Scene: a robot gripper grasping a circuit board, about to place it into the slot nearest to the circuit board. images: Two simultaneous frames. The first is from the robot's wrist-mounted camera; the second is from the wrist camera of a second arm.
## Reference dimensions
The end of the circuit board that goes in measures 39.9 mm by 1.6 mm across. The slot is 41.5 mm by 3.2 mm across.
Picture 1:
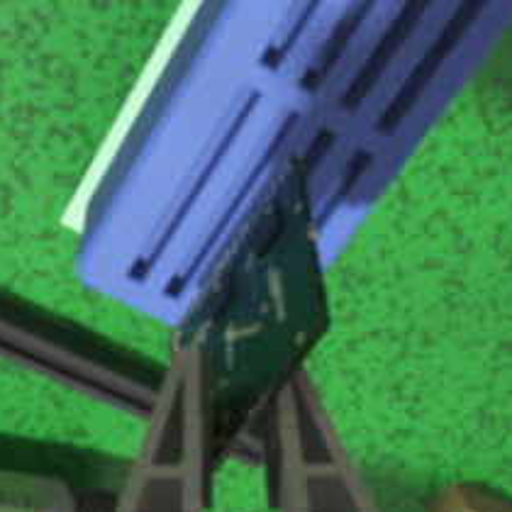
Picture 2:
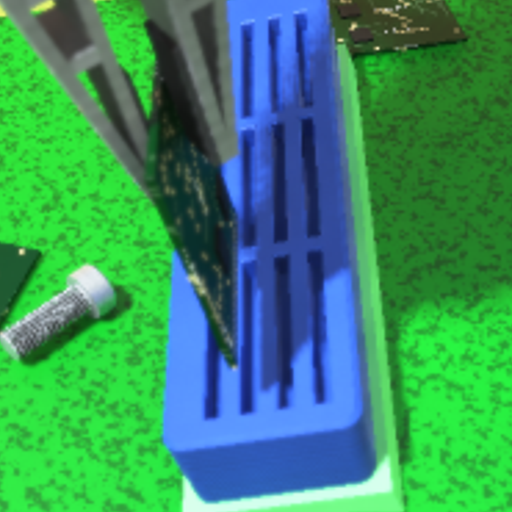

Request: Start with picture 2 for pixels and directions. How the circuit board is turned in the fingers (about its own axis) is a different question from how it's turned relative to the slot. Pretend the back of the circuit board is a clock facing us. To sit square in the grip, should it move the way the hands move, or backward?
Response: It should move backward, 30°.
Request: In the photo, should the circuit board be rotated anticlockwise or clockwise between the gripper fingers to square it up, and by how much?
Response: It should be rotated 30° anticlockwise between the fingers.
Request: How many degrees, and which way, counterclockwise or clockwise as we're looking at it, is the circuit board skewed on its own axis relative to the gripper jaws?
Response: 30 degrees clockwise
